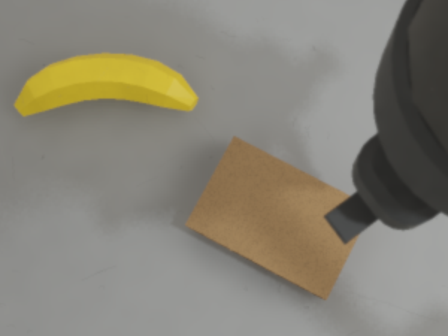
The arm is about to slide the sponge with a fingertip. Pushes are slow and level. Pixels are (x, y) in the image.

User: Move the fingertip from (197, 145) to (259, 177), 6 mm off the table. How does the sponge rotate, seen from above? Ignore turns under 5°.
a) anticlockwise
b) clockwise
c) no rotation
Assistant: b
